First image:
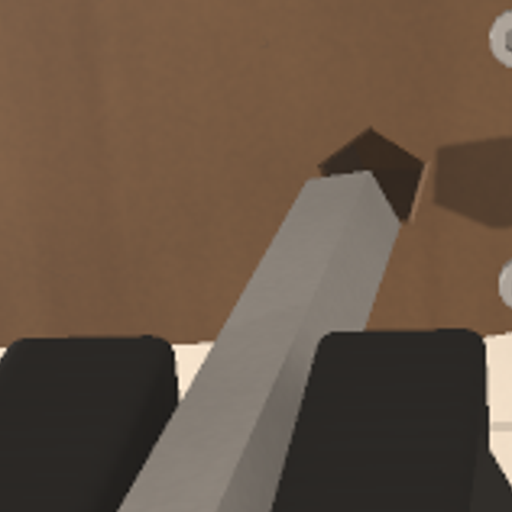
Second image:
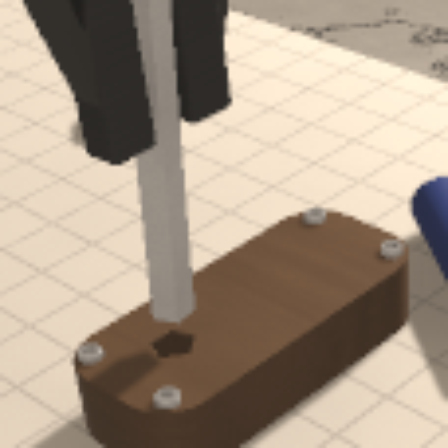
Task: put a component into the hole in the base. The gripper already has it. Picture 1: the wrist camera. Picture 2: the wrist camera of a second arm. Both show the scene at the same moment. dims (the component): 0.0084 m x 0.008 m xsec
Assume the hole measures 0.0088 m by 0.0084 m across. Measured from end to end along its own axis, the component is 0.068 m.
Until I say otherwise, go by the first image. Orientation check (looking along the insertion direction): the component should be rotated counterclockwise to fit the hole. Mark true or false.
True

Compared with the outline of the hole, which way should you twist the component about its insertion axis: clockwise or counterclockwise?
Twist it counterclockwise.

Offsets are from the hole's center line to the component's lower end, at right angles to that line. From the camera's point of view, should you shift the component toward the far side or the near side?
The near side

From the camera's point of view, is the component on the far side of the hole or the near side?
The far side

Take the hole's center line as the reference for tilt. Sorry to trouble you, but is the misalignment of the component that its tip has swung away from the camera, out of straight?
Yes

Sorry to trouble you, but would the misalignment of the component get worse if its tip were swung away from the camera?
Yes

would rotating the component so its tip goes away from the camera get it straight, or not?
no

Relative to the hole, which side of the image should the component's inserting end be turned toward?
Left

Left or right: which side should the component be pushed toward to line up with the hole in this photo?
right
